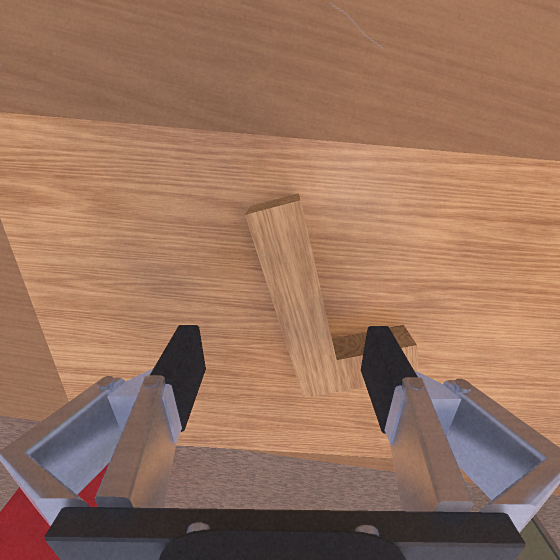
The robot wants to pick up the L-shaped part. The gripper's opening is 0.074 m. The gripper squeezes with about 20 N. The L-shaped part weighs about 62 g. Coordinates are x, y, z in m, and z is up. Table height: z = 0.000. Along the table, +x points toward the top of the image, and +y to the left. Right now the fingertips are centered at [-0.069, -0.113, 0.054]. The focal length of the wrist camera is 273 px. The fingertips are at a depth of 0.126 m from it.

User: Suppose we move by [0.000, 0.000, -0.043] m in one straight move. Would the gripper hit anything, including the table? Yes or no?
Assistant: No

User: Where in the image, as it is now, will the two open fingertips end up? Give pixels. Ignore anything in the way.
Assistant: [221, 301] and [344, 301]

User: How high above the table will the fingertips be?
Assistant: 0.011 m

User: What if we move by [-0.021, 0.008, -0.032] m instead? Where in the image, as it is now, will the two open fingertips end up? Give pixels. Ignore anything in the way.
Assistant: [208, 339] and [332, 340]

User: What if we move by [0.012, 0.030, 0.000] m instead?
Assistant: [132, 326] and [299, 327]

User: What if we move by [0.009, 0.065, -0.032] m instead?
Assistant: [98, 295] and [231, 296]

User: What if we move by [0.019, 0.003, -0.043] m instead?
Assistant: [213, 272] and [342, 273]

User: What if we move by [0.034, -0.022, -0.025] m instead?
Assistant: [252, 258] and [404, 259]

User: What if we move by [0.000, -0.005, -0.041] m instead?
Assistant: [229, 302] and [354, 303]
